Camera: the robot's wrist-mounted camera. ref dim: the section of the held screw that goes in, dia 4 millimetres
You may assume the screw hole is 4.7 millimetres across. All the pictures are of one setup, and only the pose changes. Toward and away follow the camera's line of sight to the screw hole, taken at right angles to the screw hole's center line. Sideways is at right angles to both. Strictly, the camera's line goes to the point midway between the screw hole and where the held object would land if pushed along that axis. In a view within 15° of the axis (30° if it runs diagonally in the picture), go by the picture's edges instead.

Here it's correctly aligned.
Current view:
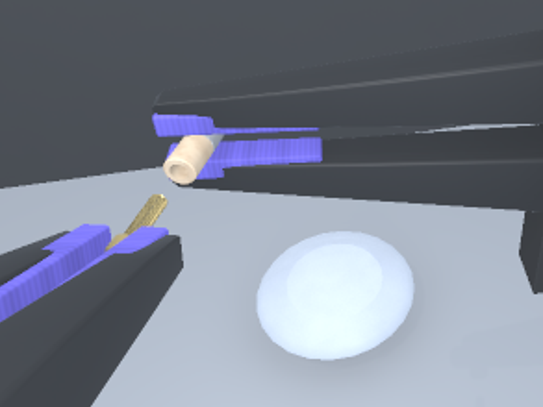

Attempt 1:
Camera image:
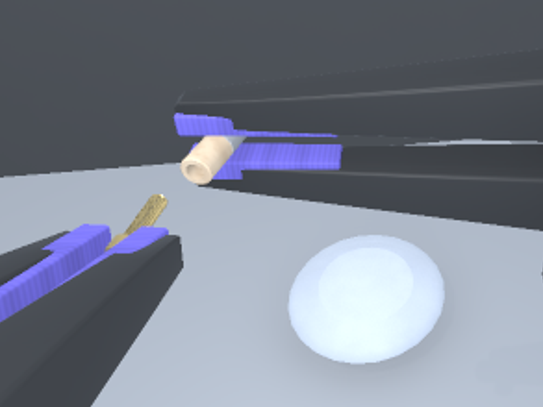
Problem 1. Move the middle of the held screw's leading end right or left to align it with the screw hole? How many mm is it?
1.9 mm right
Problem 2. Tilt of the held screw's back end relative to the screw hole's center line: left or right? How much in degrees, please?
5° right
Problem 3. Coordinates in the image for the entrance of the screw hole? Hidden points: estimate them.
(195, 172)
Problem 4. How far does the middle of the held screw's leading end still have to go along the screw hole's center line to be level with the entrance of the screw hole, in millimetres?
11.6 mm

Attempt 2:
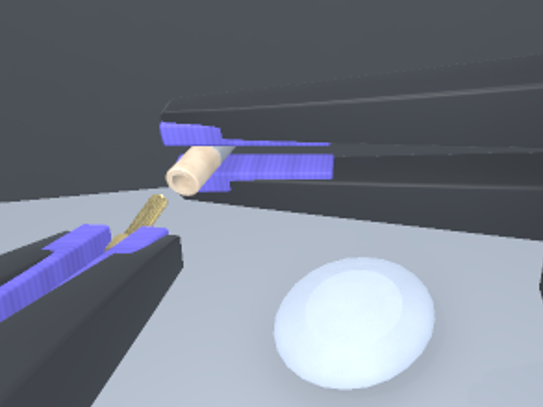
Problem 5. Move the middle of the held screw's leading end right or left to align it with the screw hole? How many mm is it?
1.1 mm right
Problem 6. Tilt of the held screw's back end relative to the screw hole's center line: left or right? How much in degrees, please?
5° right
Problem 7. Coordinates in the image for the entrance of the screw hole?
(181, 182)
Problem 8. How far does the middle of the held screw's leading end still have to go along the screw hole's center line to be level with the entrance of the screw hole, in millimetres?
4.8 mm

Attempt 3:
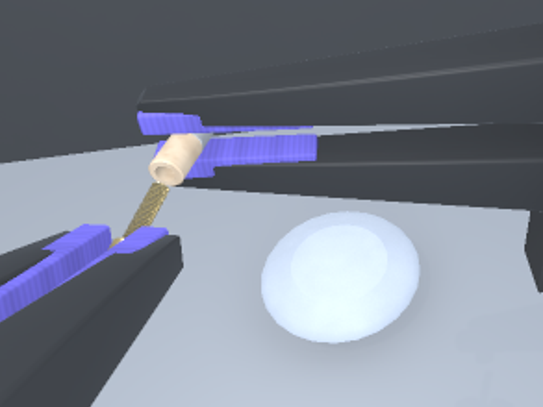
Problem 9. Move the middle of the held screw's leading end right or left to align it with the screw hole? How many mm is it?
0.8 mm left
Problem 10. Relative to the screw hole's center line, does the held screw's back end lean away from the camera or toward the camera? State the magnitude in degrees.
15° away
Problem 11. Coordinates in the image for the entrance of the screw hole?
(165, 174)
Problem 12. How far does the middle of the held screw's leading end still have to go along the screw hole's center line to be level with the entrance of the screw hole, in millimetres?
5.6 mm

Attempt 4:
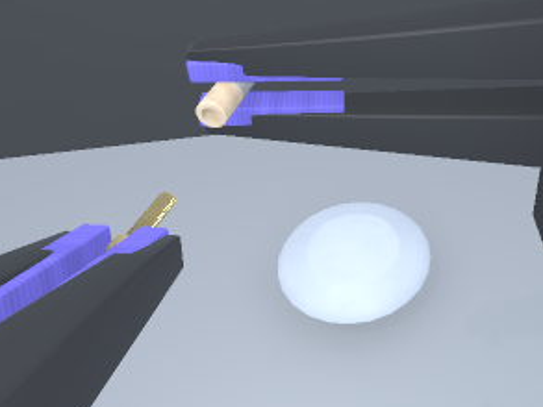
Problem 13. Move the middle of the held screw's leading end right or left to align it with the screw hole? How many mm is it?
3.5 mm left
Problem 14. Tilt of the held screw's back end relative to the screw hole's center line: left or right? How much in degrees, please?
3° left
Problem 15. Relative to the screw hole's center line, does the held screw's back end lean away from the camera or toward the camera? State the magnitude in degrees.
6° away
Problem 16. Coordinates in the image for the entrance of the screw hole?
(210, 115)
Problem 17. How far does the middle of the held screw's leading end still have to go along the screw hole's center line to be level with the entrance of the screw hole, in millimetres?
27.1 mm
